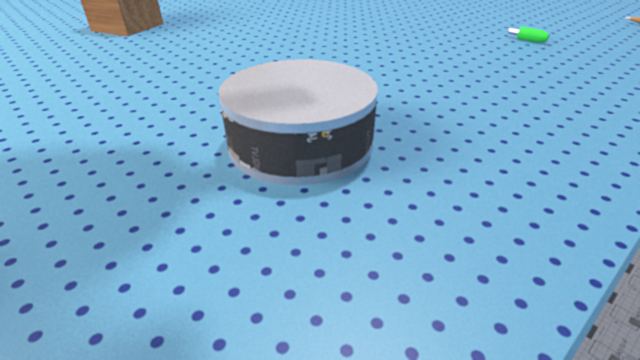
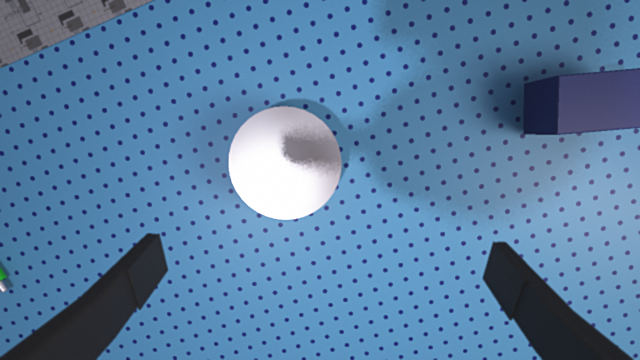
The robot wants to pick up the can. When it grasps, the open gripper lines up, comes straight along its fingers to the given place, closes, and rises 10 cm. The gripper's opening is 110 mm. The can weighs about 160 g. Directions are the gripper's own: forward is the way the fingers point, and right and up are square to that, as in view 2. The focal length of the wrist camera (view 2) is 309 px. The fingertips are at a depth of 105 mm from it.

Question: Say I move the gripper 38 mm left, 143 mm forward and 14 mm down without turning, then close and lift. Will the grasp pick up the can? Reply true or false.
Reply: true

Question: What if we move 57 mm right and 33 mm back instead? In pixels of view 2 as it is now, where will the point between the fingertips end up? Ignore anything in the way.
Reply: (557, 348)

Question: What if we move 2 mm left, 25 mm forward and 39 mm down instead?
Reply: (319, 290)
